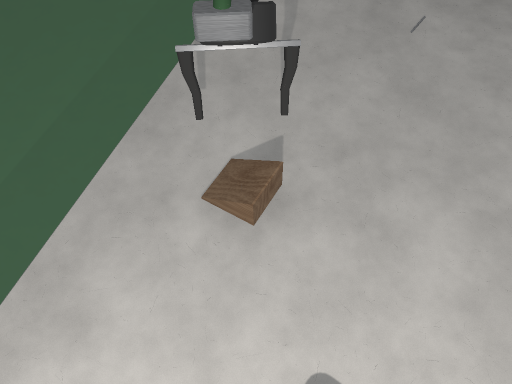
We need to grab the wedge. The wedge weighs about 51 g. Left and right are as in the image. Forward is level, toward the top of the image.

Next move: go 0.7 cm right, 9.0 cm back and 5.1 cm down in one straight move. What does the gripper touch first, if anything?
The wedge
